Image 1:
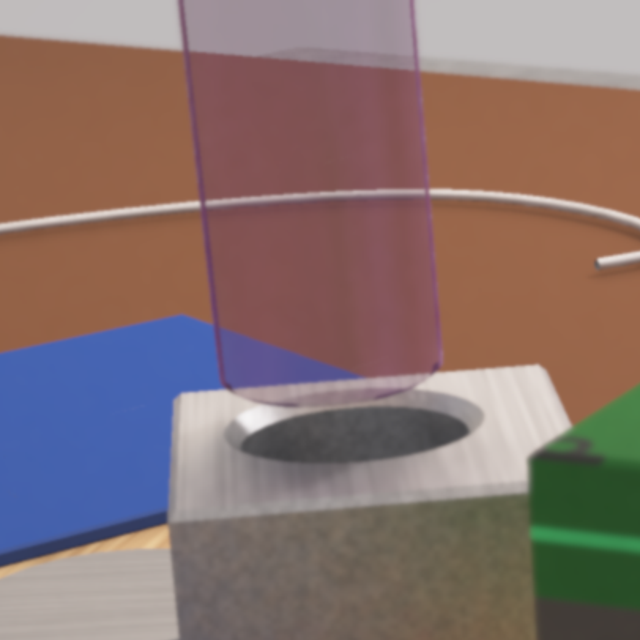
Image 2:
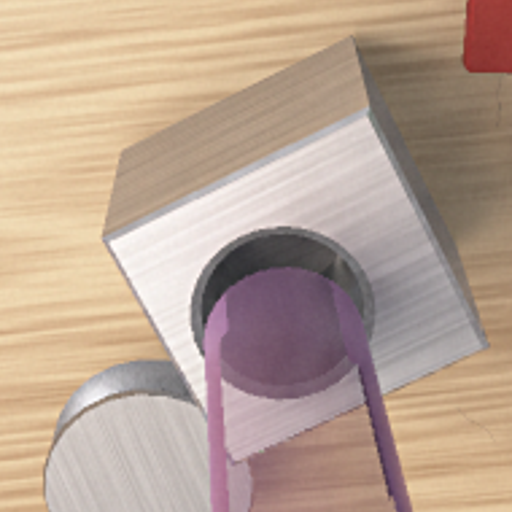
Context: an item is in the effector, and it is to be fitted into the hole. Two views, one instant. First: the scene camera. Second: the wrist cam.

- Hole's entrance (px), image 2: (282, 314)
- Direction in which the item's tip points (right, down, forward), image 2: [-0.04, -0.38, 0.92]
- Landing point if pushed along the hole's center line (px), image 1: (336, 423)
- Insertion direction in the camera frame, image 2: [0.00, -0.38, 0.92]
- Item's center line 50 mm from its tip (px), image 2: (303, 465)
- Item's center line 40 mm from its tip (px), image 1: (302, 67)
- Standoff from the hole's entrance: 6.4 mm
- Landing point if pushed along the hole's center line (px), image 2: (283, 327)
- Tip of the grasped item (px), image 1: (332, 375)
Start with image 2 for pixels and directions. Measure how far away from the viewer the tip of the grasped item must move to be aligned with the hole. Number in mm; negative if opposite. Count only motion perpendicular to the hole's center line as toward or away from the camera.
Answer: -2.5
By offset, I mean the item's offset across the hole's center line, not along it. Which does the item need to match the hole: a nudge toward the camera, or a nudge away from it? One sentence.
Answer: It needs a nudge toward the camera.
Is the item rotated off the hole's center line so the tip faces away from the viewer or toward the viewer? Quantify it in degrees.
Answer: Toward, 0.2 deg
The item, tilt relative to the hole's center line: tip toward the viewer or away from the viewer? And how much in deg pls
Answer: Toward, 0.2 deg
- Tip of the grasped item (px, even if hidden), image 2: (284, 341)
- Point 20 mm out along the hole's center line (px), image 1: (343, 273)
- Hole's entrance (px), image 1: (354, 423)
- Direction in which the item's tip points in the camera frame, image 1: [0.06, 0.94, 0.34]
